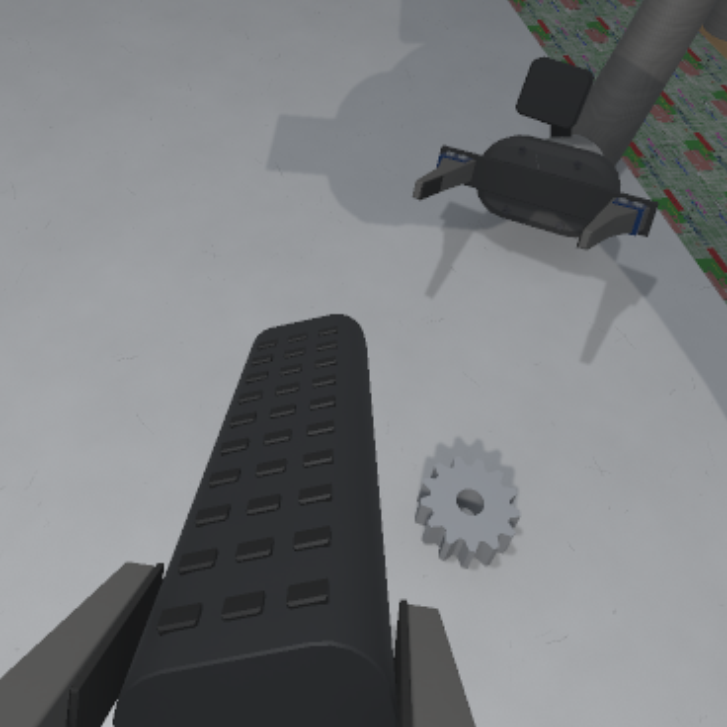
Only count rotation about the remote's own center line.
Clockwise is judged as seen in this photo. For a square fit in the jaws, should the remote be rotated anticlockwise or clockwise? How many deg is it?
clockwise, 18°
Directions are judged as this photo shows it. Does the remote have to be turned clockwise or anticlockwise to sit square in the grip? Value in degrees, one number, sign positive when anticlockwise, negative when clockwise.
-18
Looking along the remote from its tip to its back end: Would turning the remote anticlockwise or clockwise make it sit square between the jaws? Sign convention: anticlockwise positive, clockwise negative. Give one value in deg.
18
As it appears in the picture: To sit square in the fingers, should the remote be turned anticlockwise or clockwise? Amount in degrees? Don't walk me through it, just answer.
clockwise, 18°
